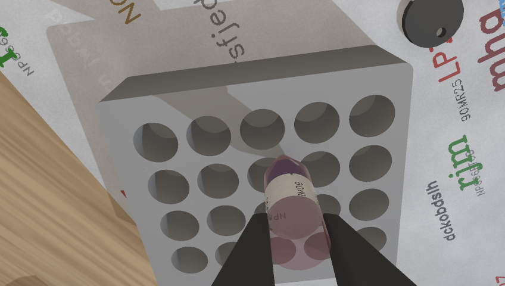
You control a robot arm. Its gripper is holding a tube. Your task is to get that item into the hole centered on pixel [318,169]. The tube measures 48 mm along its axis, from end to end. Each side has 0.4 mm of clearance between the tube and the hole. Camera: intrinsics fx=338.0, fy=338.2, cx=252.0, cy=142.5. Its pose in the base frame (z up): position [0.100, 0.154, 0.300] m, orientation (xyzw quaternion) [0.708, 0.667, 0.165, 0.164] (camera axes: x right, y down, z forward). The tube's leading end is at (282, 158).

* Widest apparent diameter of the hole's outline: 43 px
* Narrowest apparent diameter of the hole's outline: 35 px
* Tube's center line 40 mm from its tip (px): (296, 227)
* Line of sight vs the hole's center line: 33°
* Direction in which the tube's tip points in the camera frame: [-0.01, -0.45, 0.90]
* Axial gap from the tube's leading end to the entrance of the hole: 1 mm
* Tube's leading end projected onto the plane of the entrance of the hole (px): (282, 157)
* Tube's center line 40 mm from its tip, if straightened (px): (295, 227)
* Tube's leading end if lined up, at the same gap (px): (319, 171)

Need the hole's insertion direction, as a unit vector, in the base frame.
[0.00, 0.00, -1.00]

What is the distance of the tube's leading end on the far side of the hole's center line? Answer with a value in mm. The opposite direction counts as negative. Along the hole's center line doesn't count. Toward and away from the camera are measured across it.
-10

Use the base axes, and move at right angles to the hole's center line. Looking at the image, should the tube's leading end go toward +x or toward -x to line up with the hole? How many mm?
+x, 7 mm

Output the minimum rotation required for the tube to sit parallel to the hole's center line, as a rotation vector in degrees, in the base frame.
[0, 0, 0]

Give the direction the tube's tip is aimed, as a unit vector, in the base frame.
[0.01, 0.00, -1.00]

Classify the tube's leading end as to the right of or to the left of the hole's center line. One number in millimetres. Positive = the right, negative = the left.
-13
